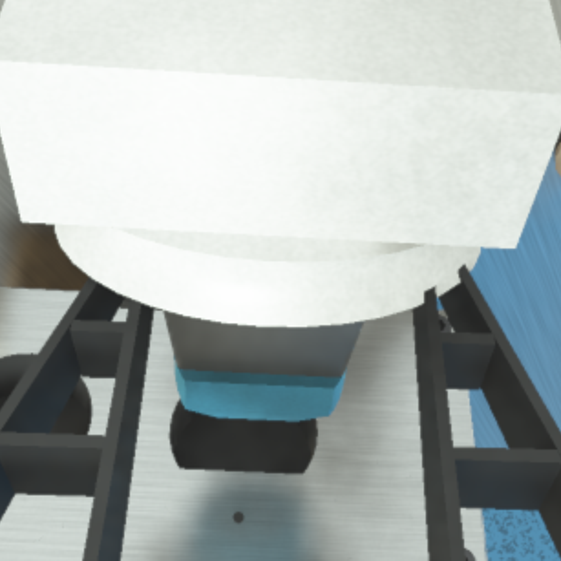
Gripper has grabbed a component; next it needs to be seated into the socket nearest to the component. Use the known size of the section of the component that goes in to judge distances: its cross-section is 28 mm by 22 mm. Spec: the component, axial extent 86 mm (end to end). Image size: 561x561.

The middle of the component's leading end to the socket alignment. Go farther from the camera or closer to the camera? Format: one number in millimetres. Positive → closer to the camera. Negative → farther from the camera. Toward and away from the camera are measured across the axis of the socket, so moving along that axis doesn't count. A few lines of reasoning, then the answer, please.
Tip at [258, 394], socket at [243, 429]
Gap along the axis ≈ 26.2 mm
Pushed straight in, it lands at [253, 461]
Its miss has a component of 31.3 px closer to the camera
Scale that way ≈ 4.87 px/mm
Offset = 31.3 / 4.87 = 6.4 mm
Final answer: -6.4

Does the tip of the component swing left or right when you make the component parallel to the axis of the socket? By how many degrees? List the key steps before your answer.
Tip at [258, 394]
50 mm back along its center line: [270, 211]
If it were straight, that would be at [270, 211]
The difference has a component of 0.0 px right
At about 7.48 px/mm, that's 0.0 / 7.48 = 0.0 mm
Its back end leans asin(0.0 / 50) = 0° that way
Final answer: 0 deg
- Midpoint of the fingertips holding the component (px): [286, 233]
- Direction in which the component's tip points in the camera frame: [-0.06, 0.68, 0.73]
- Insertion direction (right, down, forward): [-0.06, 0.68, 0.73]
